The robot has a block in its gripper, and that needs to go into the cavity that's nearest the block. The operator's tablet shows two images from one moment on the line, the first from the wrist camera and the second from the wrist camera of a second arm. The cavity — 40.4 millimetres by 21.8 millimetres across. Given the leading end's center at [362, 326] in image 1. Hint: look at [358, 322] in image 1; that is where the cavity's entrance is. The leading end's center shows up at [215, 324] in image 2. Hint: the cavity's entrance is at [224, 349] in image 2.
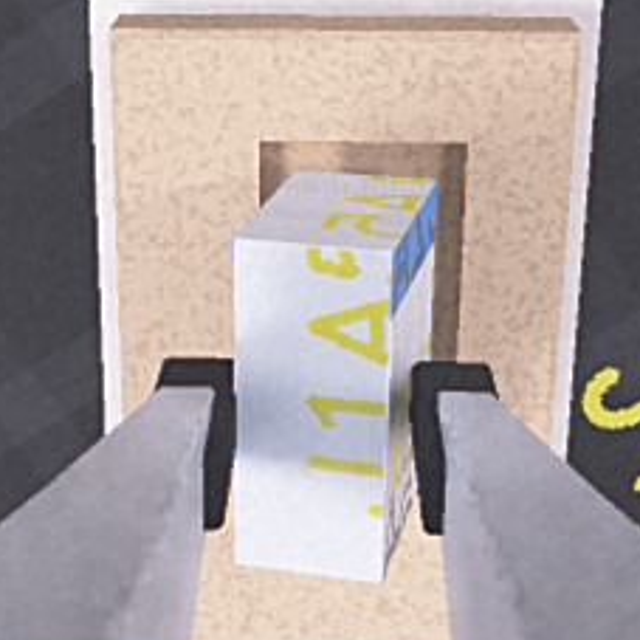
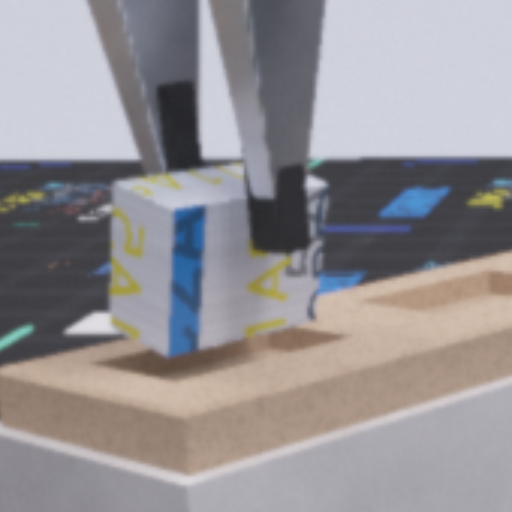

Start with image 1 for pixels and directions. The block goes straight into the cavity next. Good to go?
Not yet. Swing the block's back end 12.3 degrees right, pivoting on its leading end. Then guide it straight in.
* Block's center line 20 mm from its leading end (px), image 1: [320, 398]
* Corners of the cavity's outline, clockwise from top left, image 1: [259, 140], [468, 142], [450, 490], [258, 486]
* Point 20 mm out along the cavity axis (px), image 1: [361, 395]
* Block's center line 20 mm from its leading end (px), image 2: [222, 208]
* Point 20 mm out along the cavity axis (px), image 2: [214, 230]
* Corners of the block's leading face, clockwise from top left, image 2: [109, 327], [258, 294], [315, 321], [167, 357]
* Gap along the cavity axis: 4.6 mm
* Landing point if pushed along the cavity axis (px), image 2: [217, 350]
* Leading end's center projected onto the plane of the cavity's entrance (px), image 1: [361, 311]
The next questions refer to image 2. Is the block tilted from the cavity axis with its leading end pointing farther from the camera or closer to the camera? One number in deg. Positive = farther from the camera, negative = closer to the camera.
9.6
